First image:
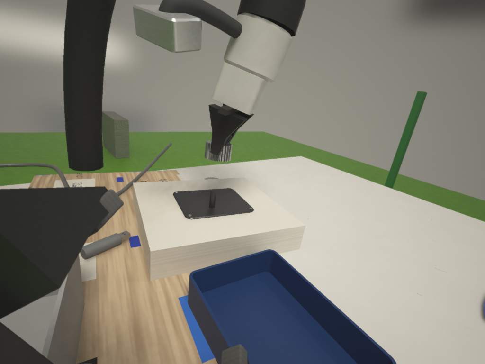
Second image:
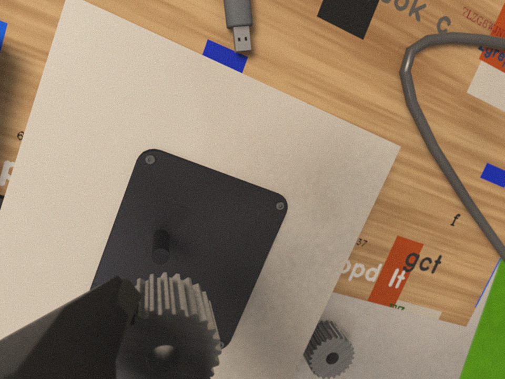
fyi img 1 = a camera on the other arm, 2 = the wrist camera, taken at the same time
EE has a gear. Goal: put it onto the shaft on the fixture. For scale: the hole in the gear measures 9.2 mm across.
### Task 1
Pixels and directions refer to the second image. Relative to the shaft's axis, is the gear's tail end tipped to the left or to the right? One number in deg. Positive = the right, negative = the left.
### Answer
1.8

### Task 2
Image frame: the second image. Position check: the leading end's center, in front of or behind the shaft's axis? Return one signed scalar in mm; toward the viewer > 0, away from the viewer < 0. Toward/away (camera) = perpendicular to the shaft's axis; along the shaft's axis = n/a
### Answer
-2.1

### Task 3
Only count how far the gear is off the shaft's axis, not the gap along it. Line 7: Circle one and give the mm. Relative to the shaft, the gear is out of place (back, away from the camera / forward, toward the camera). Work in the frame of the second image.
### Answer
Back, away from the camera, 2.1 mm

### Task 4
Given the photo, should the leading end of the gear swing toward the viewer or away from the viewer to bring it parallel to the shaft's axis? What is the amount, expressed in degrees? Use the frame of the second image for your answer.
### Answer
away, 2.6 degrees

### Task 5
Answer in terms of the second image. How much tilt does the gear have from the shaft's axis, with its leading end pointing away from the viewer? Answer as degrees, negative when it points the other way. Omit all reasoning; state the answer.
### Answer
-2.6
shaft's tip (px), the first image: (213, 190)
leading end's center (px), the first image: (217, 158)
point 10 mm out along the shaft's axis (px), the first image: (214, 183)
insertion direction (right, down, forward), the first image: [-0.13, 0.93, 0.35]
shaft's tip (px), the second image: (160, 256)
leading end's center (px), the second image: (161, 317)
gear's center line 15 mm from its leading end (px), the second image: (163, 349)
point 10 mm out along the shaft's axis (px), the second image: (160, 267)
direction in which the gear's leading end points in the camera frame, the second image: [-0.25, -0.29, 0.92]
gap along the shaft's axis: 41.5 mm
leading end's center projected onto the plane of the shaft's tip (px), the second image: (162, 261)
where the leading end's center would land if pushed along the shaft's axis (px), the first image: (214, 189)

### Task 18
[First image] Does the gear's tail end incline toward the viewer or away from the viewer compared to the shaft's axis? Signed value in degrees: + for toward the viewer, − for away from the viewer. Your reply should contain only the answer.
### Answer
-3.1

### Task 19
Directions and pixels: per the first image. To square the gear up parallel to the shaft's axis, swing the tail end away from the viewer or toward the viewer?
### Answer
toward

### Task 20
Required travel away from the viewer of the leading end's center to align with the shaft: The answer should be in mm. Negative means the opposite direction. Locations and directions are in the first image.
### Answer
-2.0
